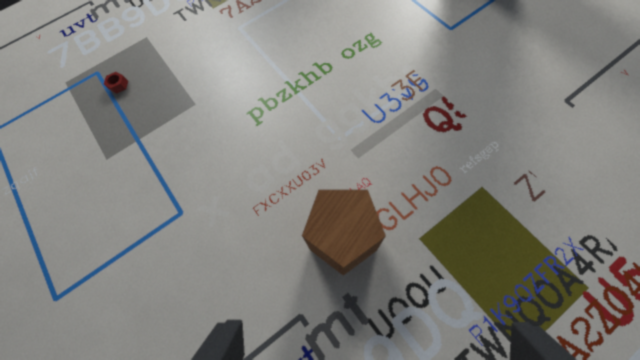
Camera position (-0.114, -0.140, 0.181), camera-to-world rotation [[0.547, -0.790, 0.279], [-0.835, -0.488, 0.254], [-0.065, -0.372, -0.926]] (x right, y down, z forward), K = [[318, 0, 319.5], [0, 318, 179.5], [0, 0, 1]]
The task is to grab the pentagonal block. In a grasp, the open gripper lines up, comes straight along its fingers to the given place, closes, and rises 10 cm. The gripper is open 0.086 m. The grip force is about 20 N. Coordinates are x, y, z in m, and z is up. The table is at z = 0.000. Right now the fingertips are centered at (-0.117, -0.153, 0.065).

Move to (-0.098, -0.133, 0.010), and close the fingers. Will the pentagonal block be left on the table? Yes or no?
Yes

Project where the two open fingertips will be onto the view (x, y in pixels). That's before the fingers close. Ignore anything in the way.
(266, 271) and (433, 271)
